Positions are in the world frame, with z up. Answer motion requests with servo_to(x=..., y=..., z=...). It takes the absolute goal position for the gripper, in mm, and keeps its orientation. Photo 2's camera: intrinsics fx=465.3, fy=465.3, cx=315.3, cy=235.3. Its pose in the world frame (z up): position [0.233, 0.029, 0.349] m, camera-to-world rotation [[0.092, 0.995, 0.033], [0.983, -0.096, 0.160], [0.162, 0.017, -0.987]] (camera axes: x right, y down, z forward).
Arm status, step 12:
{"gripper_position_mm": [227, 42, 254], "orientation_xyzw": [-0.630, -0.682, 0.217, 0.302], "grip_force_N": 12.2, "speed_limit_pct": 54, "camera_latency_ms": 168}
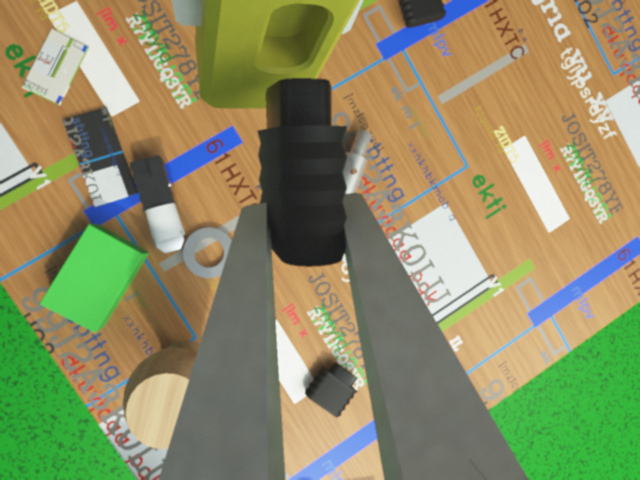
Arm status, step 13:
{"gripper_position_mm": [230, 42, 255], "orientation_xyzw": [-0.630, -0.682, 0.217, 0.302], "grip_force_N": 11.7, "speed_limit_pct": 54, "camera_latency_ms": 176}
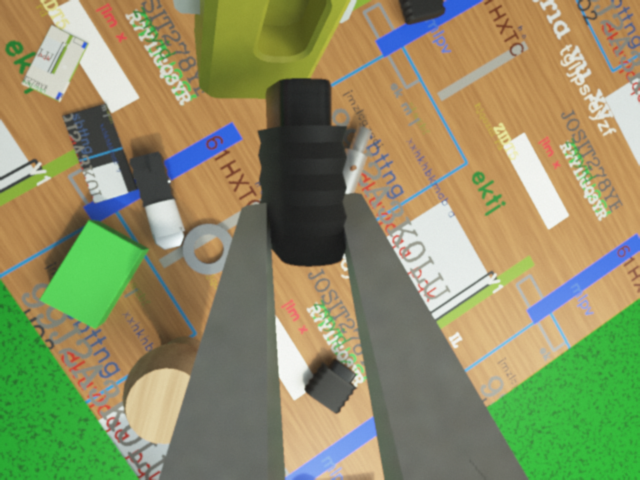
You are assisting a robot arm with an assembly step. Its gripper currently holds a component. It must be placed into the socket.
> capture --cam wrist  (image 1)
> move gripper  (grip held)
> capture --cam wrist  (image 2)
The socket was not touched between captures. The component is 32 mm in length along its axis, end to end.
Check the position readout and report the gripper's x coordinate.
230
